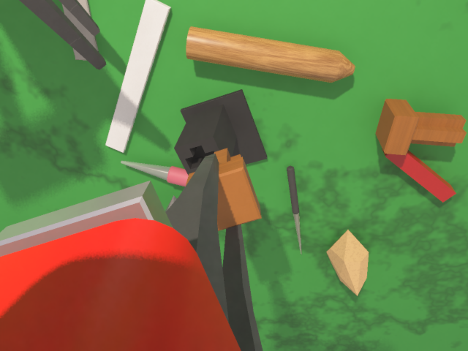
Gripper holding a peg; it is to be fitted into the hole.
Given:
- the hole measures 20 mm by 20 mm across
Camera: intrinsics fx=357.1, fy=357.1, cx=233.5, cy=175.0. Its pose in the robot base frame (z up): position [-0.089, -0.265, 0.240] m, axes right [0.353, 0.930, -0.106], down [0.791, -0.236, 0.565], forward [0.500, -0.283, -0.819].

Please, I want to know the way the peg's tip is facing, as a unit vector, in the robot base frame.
[0.15, -0.17, -0.97]
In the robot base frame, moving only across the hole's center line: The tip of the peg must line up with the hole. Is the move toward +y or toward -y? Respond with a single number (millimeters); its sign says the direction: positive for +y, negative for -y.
-19
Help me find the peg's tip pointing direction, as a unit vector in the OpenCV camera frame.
[0.00, -0.39, 0.92]
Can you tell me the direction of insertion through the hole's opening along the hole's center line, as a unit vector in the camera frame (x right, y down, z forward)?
[0.11, -0.56, 0.82]
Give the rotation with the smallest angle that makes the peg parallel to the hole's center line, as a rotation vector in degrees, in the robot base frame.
[10, 9, 0]
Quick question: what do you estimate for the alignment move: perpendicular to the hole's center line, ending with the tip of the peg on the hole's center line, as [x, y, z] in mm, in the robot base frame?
[0.5, -19.0, 0.0]
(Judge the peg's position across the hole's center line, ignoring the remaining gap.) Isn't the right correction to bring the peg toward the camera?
No
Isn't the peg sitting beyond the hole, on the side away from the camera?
No
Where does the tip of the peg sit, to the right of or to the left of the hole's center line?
right
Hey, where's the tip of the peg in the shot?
[226, 165]
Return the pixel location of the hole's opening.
[201, 160]
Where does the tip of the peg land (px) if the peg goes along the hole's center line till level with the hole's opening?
[229, 152]
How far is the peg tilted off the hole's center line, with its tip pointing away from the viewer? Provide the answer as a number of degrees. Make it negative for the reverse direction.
13
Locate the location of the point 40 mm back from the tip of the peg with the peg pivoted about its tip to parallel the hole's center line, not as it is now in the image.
[216, 209]
